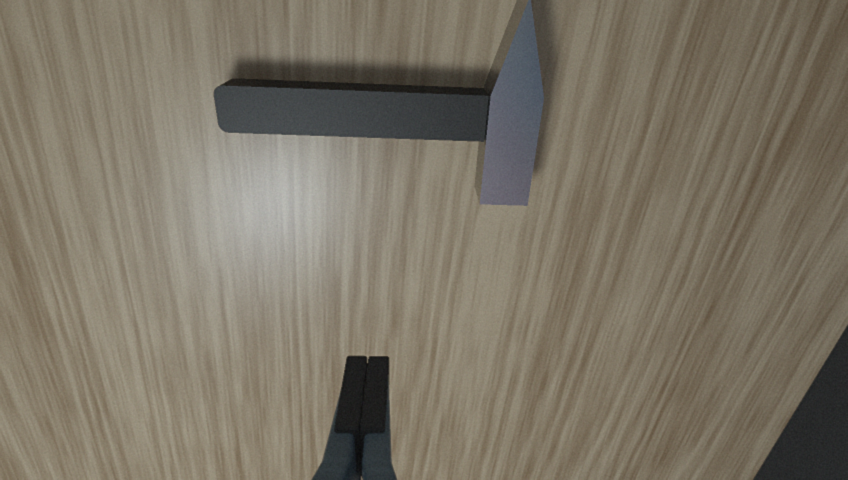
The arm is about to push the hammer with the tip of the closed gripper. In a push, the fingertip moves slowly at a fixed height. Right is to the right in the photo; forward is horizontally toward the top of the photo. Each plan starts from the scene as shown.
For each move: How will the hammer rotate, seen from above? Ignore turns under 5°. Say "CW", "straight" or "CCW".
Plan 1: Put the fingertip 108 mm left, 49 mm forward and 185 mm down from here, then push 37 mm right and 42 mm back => CCW
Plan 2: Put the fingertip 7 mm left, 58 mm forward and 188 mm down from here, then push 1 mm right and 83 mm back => CCW
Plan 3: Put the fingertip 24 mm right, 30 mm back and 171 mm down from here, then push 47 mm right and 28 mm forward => CCW
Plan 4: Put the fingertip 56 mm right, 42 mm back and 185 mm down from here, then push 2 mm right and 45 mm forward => straight
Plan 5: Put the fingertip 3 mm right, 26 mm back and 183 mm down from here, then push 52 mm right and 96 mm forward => CW
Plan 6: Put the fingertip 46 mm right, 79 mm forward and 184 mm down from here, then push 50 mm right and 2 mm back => CW
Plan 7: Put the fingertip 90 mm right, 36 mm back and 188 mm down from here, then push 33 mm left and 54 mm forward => CW
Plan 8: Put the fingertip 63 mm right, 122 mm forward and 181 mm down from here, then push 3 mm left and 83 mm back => CW
